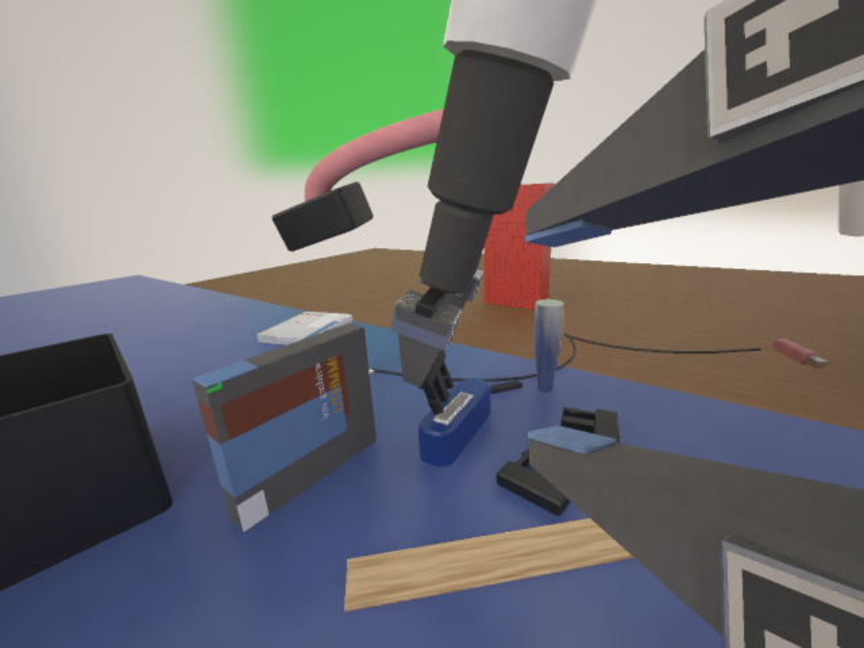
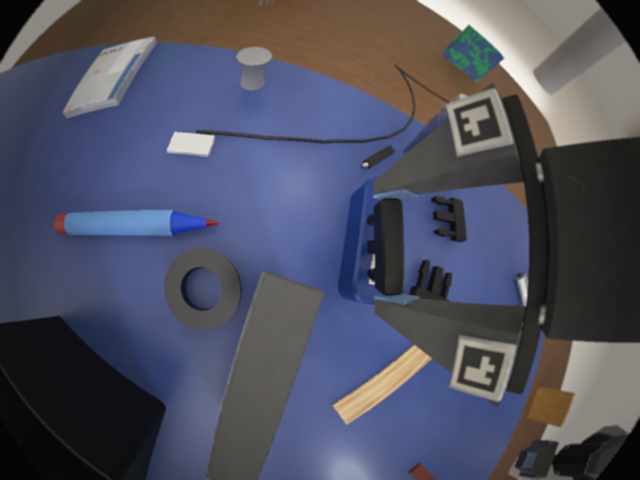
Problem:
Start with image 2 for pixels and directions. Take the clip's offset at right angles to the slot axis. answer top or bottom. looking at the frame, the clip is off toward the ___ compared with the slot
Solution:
top

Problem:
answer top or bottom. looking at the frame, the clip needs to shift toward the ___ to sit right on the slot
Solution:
bottom

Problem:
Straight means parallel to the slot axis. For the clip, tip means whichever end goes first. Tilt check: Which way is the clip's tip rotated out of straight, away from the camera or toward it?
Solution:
The tip is rotated 17° away from the camera.

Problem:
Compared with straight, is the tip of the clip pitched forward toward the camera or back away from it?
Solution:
The tip is pitched back away from the camera.

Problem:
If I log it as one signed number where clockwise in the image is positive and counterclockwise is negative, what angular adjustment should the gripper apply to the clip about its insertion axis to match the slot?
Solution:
12°

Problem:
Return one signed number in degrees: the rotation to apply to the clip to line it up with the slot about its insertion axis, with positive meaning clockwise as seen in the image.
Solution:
12

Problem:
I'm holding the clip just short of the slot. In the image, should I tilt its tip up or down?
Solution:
Down

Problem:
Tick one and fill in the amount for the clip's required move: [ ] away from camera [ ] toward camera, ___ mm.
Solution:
Away from camera, 7.0 mm

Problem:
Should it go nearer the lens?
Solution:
No

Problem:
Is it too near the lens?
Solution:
Yes
